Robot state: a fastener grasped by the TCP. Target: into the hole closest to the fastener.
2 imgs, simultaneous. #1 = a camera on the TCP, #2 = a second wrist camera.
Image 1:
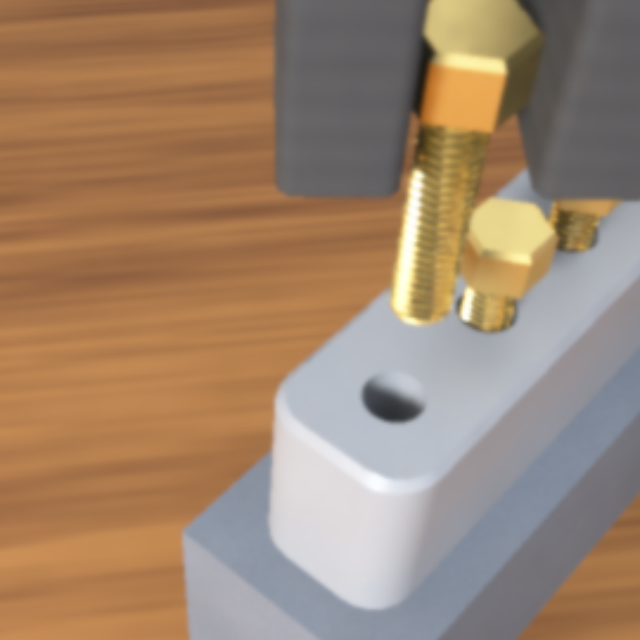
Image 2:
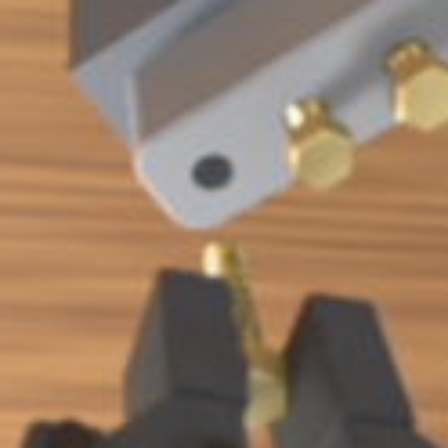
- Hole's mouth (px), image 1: (394, 397)
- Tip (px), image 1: (419, 303)
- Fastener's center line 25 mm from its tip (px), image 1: (464, 77)
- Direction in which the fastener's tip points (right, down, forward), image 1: [0.00, 0.58, 0.82]
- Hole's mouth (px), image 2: (213, 172)
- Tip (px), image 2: (222, 254)
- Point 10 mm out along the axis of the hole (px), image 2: (220, 209)
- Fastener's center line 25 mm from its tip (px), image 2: (246, 377)
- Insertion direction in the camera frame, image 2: [-0.04, -0.50, 0.86]
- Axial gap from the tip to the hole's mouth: 17.6 mm
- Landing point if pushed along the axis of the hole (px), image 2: (209, 186)
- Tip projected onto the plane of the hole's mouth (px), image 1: (397, 417)

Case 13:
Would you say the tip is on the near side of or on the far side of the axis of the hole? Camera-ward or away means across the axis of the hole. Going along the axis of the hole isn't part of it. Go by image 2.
Far side

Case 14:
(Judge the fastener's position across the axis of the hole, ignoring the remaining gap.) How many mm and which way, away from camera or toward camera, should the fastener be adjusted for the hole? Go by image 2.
2.6 mm toward the camera.
